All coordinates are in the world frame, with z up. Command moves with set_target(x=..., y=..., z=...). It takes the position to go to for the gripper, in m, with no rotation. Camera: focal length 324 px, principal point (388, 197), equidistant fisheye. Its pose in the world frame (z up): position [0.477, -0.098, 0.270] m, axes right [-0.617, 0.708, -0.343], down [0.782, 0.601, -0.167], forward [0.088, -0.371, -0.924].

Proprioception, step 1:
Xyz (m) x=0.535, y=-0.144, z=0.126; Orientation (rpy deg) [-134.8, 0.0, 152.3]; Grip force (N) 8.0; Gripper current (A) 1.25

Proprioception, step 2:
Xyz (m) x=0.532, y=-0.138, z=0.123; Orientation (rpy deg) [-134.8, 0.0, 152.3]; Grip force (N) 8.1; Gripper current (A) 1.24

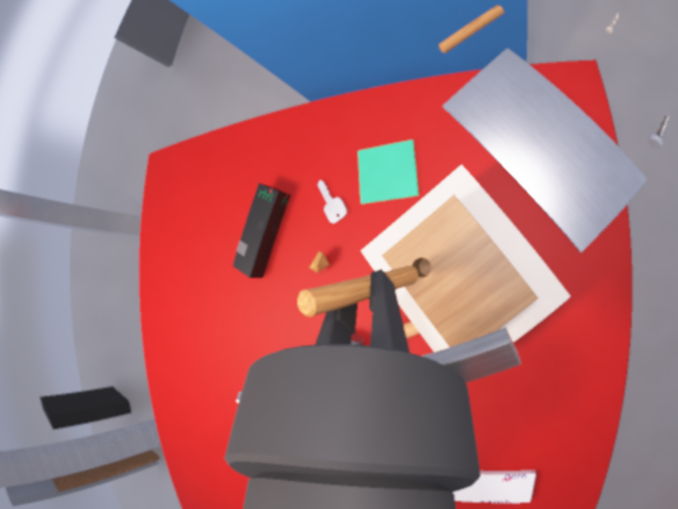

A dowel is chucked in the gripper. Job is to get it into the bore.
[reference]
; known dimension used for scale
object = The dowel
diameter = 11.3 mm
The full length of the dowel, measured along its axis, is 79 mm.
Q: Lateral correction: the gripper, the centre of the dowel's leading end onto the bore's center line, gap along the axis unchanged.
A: set_target(x=0.527, y=-0.138, z=0.123)
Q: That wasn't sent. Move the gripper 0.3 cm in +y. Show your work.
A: Now at x=0.532, y=-0.138, z=0.123
Move by x=0.000, y=0.003, z=0.000
x: 0.532 + 0.000 = 0.532
y: -0.138 + 0.003 = -0.135
z: 0.123 + 0.000 = 0.123
Answer: set_target(x=0.532, y=-0.135, z=0.123)
